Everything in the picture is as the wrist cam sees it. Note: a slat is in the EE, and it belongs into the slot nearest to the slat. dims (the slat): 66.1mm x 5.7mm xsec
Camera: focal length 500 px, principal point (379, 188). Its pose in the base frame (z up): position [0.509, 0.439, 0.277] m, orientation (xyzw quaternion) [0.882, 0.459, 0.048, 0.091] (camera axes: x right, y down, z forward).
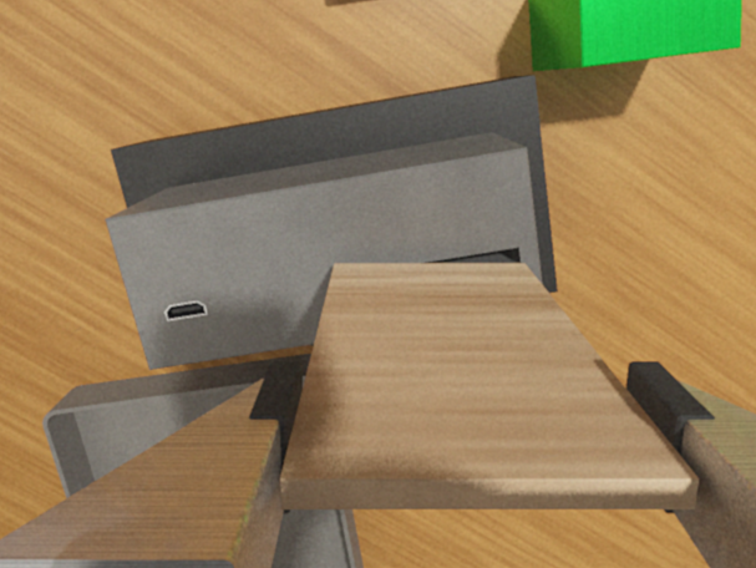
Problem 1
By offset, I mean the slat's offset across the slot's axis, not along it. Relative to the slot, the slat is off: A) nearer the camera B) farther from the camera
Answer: A
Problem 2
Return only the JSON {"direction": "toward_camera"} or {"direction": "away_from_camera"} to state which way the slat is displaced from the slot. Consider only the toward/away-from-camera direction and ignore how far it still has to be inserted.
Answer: {"direction": "toward_camera"}
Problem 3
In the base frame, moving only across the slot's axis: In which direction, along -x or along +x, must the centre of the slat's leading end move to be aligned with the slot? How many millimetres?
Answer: +x, 2.8 mm
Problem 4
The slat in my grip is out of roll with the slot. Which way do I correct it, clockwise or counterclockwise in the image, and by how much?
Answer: Counterclockwise, by 9.8°.
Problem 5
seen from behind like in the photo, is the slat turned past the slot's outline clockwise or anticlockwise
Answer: clockwise
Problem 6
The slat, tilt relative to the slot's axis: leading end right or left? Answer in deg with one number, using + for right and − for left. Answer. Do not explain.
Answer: 0.0
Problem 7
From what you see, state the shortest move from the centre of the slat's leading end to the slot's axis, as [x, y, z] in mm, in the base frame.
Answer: [2.8, -1.4, 0.0]
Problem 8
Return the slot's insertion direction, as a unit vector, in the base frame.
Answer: [0.00, 0.00, -1.00]
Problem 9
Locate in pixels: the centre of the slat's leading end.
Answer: (429, 270)
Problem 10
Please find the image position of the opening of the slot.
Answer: (428, 270)
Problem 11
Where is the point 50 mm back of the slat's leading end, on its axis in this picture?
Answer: (448, 344)
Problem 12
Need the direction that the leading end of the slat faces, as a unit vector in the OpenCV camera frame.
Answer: [0.00, -0.20, 0.98]
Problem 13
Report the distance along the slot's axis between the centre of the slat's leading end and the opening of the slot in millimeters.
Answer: 8.0 mm
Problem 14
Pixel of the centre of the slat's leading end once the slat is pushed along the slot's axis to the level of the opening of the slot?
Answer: (427, 262)
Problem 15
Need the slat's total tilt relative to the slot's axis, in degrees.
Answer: 0.0°
